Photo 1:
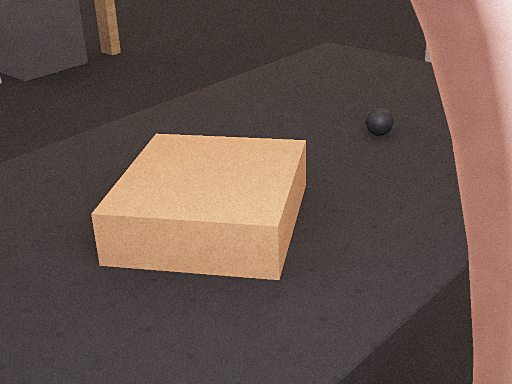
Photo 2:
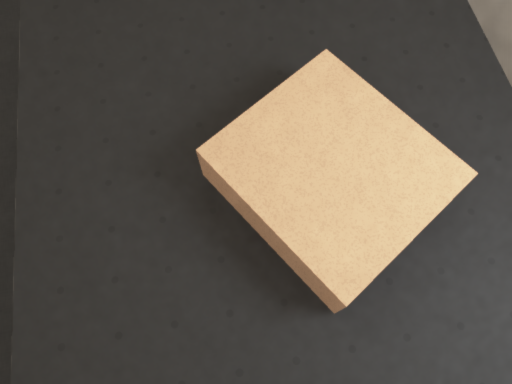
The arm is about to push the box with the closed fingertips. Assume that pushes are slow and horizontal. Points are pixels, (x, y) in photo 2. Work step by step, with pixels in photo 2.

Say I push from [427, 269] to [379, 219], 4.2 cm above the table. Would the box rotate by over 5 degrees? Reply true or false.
Center of mass: [330, 174]
The line of the push goes through the center of mass.
That leaves almost no lever to turn it.
Answer: false
